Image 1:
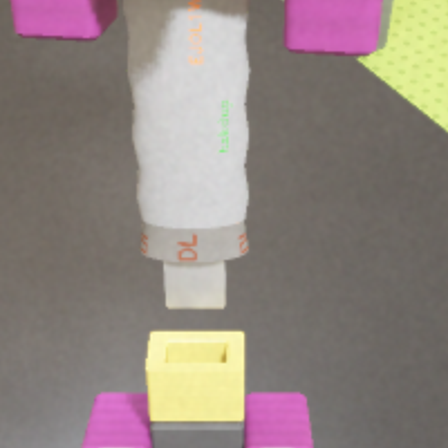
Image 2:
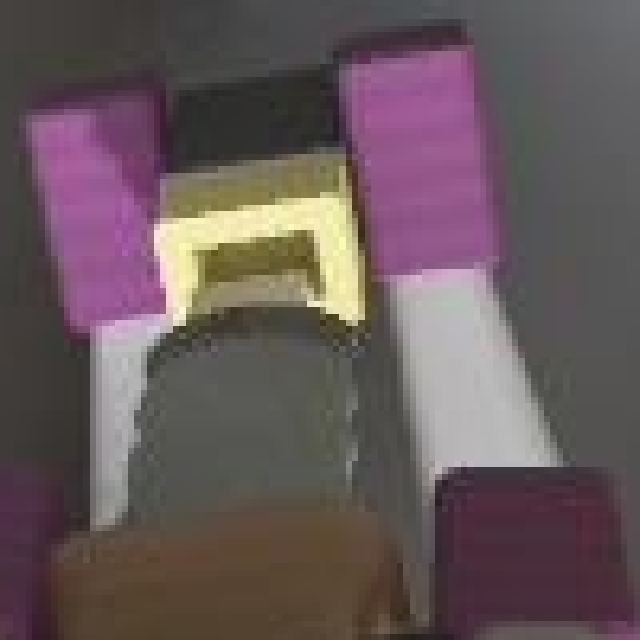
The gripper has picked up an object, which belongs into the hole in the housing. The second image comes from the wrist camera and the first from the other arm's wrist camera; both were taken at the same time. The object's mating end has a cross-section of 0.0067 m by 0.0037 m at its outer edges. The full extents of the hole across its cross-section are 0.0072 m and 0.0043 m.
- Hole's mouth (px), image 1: (196,351)
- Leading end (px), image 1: (196,299)
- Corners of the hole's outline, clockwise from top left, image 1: (166,341), (226,341), (226,361), (164,361)
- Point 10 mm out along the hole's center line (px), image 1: (193,277)
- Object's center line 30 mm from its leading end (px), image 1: (186,25)
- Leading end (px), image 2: (254,306)
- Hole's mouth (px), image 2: (258,273)
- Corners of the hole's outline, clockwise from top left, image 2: (191,250), (311,231), (324,295), (205,314)
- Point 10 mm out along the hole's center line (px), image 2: (252,345)
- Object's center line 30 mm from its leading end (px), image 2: (230,565)
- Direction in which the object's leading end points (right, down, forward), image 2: [0.01, -0.47, 0.88]
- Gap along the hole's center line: 7 mm
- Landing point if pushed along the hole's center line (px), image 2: (257,260)
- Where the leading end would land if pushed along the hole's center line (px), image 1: (197,347)
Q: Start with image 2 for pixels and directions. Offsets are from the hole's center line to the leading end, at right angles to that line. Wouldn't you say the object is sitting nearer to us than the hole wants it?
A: Yes
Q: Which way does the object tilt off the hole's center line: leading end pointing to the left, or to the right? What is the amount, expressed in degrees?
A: Right, 0.4°
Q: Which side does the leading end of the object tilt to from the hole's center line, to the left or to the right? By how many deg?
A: Right, 0.4°
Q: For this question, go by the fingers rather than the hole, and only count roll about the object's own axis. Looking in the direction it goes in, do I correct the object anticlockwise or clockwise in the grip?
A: clockwise
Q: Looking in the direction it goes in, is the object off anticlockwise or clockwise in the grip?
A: anticlockwise
